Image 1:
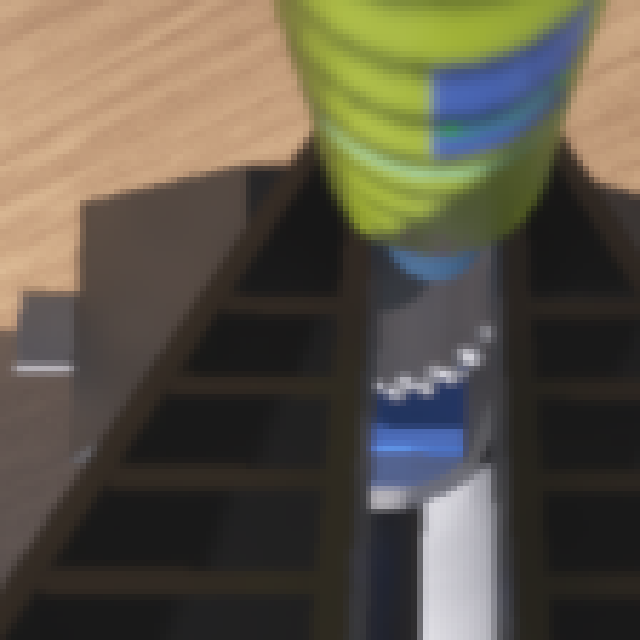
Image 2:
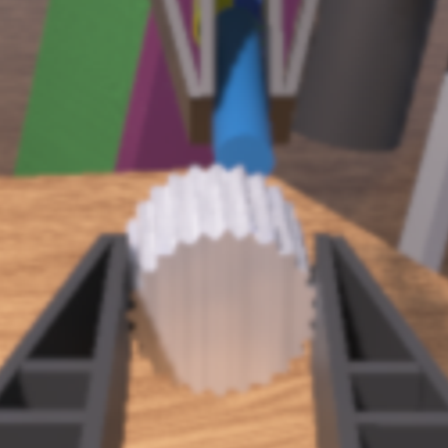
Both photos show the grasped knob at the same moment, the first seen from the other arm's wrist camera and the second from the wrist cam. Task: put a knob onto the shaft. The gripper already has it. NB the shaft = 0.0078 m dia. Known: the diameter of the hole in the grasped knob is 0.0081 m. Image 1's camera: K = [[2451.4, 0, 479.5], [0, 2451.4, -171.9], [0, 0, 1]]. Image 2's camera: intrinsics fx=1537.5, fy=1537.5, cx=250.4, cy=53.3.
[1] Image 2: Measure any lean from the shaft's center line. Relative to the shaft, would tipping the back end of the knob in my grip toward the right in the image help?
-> No

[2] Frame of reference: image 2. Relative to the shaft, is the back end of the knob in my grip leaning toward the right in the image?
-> Yes

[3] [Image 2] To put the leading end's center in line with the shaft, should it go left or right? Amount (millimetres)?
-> 4.2 mm right

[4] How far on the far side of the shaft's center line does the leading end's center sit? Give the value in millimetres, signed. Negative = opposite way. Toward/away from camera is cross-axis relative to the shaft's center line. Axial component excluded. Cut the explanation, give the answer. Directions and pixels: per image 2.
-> -0.8

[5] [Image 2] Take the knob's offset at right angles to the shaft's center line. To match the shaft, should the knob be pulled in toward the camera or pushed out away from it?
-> Pushed out
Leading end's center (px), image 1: (385, 262)
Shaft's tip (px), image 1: (436, 228)
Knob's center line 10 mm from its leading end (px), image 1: (393, 274)
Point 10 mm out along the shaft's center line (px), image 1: (436, 241)
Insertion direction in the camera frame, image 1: [0.02, -0.26, -0.96]
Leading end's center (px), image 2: (213, 243)
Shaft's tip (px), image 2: (244, 161)
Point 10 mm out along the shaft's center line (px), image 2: (246, 197)
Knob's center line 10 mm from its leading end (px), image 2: (219, 287)
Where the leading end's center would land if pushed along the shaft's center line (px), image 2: (211, 157)
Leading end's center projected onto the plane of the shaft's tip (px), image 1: (379, 235)

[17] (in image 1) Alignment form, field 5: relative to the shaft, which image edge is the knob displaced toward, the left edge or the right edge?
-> Left edge

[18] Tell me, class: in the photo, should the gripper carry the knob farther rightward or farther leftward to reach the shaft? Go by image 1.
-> It should carry it farther rightward.
